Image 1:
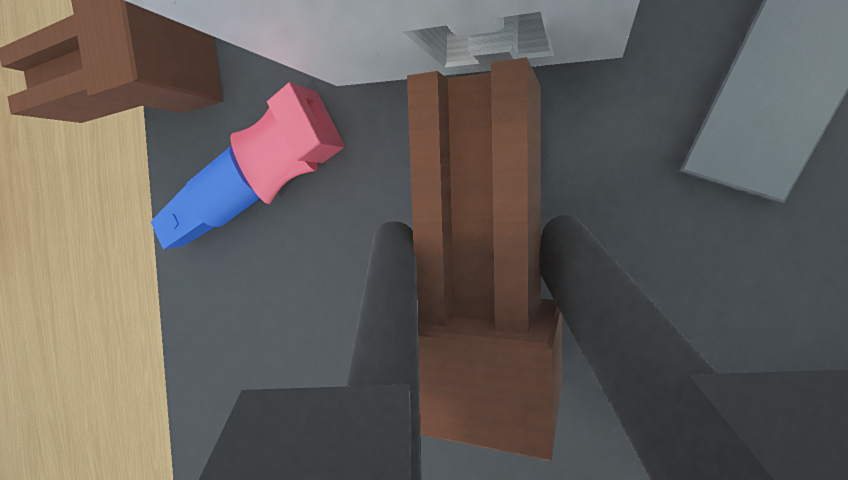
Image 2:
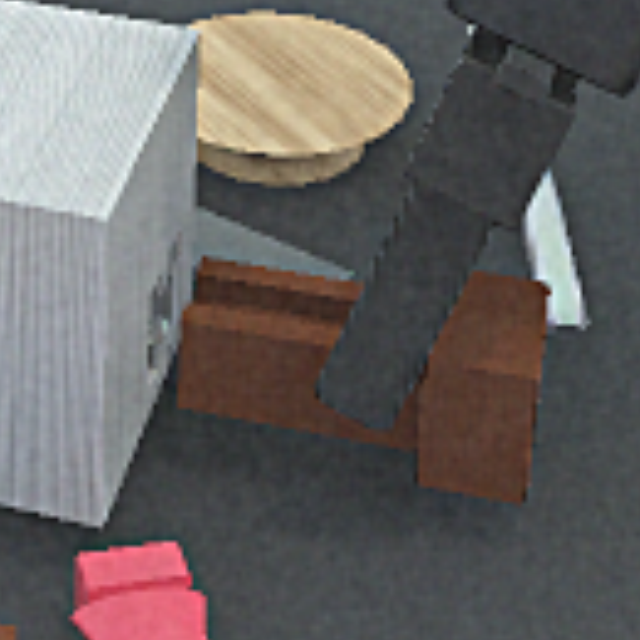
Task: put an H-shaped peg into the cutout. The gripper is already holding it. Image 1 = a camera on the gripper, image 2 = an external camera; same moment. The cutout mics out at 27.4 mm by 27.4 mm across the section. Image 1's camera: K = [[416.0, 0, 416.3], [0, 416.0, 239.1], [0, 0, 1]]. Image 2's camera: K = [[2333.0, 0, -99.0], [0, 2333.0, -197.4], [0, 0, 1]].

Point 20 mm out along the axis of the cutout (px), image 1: [482, 131]
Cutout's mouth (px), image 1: [484, 44]
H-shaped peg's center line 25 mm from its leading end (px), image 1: [480, 183]
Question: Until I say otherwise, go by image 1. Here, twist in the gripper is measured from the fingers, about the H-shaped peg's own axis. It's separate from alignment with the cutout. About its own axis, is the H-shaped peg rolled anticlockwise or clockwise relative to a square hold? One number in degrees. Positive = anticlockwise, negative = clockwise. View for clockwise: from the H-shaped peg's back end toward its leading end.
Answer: 22
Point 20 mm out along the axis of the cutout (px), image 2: [241, 327]
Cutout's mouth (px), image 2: [163, 311]
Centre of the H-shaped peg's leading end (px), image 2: [190, 331]
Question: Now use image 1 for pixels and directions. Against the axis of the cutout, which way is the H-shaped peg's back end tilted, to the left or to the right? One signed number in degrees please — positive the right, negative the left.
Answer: 2
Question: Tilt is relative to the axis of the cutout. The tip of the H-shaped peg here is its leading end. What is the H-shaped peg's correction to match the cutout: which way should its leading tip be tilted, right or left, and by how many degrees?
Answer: Right, 2 degrees
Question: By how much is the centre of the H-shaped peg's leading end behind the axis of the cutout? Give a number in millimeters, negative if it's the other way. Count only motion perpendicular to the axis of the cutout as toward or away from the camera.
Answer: 3.1
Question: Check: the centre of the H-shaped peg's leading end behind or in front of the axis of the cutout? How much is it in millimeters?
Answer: 3.1 mm behind
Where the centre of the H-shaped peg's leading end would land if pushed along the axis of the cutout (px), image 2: [161, 325]
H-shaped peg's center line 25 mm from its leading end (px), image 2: [290, 348]
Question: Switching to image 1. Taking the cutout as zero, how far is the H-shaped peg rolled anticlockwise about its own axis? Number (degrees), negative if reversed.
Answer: 1
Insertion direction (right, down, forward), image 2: [-0.94, -0.12, 0.33]
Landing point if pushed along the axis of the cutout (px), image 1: [479, 49]
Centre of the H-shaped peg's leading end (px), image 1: [478, 80]
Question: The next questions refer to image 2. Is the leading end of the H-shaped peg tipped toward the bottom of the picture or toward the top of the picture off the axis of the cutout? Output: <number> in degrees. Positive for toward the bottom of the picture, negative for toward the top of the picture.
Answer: 1
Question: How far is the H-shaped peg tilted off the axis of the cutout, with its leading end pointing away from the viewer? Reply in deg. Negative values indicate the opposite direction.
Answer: -2
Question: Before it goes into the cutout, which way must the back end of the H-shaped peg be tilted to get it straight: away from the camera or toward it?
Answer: The back end must be tilted 2° toward the camera.
